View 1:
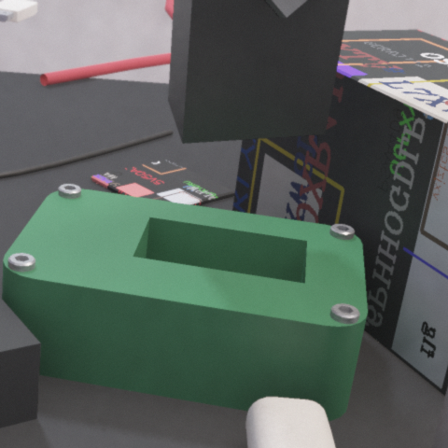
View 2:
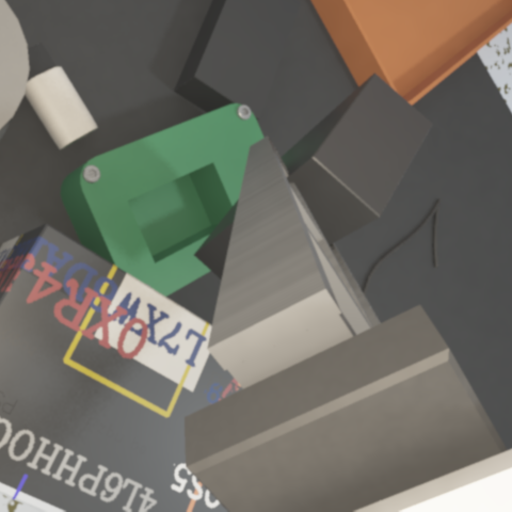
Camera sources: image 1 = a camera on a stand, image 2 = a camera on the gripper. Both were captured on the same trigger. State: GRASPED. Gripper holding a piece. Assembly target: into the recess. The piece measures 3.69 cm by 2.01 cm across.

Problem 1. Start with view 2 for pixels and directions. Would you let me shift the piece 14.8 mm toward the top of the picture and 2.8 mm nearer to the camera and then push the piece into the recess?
Not yet. Tilt the piece's tail end 15° toward the bottom of the picture and 3° further from the camera, pivoting on its tip. Roll it 20° clockwise, as seen from its tail end. Then make that move, and push it straight in.
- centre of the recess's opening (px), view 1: (223, 248)
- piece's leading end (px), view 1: (244, 118)
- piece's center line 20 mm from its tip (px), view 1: (253, 48)
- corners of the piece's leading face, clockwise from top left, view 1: (167, 101), (302, 94), (325, 135), (182, 144)
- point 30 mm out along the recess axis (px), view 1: (238, 138)
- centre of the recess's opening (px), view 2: (185, 210)
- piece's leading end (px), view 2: (243, 238)
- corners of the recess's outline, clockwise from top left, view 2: (127, 200), (213, 162), (238, 219), (155, 263)
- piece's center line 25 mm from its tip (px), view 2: (280, 211)
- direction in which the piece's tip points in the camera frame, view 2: [-0.34, 0.41, 0.85]
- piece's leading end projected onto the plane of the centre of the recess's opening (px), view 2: (199, 245)
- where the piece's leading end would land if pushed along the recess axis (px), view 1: (229, 226)
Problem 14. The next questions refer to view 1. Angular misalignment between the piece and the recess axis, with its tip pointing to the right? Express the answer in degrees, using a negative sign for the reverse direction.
+1
